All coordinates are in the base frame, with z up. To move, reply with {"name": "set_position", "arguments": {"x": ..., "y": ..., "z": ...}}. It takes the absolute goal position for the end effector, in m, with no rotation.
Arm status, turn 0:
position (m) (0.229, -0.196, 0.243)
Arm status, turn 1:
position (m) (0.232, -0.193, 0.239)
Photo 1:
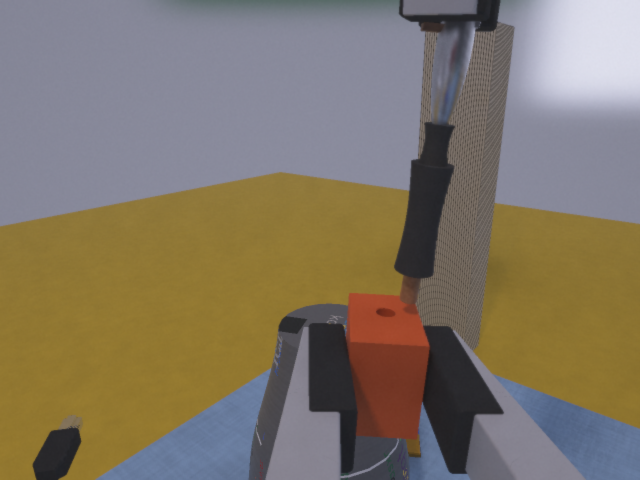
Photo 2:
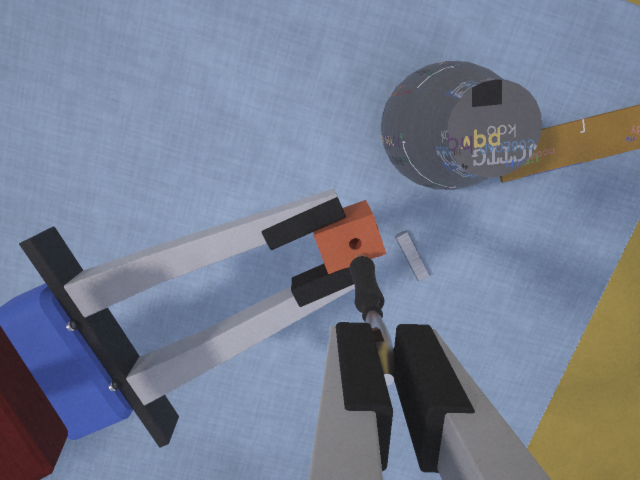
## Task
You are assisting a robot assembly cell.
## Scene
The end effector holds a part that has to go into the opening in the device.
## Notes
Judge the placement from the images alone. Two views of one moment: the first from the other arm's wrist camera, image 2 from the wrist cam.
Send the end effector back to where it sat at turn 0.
{"name": "set_position", "arguments": {"x": 0.229, "y": -0.196, "z": 0.243}}

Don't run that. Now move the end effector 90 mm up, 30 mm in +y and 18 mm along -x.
{"name": "set_position", "arguments": {"x": 0.214, "y": -0.163, "z": 0.329}}
